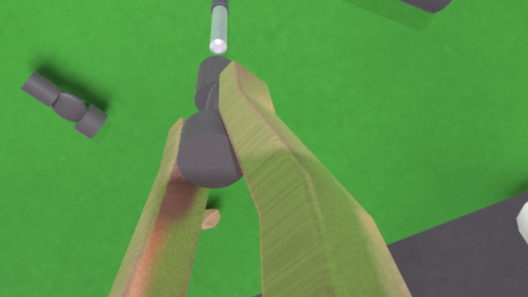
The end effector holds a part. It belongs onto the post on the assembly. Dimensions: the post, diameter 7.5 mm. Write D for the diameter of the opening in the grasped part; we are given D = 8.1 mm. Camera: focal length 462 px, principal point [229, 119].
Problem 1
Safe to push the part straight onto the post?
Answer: Yes. It's lined up and straight, so guide it straight on.

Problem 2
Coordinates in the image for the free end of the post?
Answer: [218, 48]

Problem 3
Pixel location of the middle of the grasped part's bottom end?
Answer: [216, 72]

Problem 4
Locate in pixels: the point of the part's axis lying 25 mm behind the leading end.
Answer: [215, 106]

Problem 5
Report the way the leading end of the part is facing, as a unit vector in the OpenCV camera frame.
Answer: [0.00, -0.56, 0.83]

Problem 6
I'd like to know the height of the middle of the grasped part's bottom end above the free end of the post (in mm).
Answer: 21

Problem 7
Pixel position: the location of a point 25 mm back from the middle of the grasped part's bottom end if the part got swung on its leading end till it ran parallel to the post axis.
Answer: [215, 106]
